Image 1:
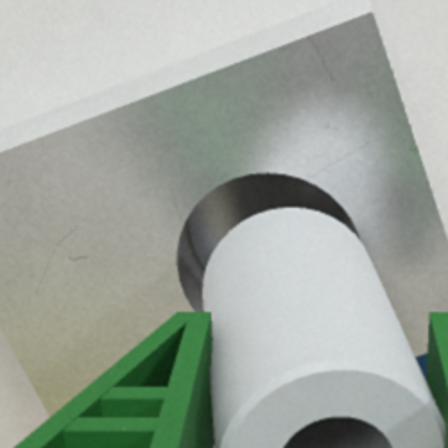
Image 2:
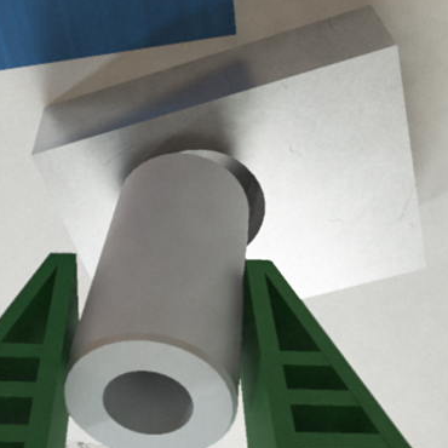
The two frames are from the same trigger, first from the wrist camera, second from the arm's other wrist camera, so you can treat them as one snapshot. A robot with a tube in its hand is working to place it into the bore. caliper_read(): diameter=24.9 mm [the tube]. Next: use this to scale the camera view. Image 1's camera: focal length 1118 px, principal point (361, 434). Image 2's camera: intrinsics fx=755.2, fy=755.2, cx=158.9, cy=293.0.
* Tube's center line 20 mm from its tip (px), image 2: (171, 275)
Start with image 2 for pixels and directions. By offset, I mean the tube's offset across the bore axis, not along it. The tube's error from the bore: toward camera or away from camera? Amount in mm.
Toward camera, 2.9 mm.
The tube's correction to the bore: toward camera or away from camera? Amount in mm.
Away from camera, 2.9 mm.
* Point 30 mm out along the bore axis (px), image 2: (202, 311)
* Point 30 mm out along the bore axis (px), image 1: (261, 351)
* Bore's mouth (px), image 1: (270, 264)
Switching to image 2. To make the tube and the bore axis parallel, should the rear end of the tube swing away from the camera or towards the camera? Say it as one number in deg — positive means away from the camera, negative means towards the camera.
1
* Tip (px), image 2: (182, 212)
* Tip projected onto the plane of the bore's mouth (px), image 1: (290, 281)
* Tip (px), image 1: (289, 291)
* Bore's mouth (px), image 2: (196, 212)
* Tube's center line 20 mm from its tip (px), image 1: (305, 350)
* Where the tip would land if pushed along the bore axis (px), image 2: (182, 200)
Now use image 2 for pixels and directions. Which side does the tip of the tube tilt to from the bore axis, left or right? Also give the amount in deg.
7° right
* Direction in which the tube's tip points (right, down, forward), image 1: [-0.15, -0.49, 0.86]
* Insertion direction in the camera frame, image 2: [0.00, -0.63, 0.78]
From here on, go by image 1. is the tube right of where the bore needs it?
yes
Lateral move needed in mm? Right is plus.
-3.1 mm
